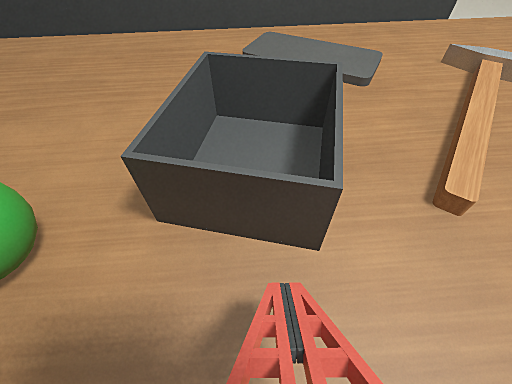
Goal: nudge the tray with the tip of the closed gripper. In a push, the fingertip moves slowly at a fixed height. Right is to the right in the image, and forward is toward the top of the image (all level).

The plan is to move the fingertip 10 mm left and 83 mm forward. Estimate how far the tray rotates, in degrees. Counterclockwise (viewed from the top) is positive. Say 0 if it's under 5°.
0

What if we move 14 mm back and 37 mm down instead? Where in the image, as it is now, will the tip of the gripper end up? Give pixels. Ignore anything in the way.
(280, 344)

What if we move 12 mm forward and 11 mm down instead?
(280, 269)

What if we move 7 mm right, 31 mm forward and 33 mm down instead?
(287, 252)

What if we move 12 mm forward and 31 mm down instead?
(278, 286)

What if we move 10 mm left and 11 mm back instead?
(259, 317)

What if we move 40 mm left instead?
(183, 288)
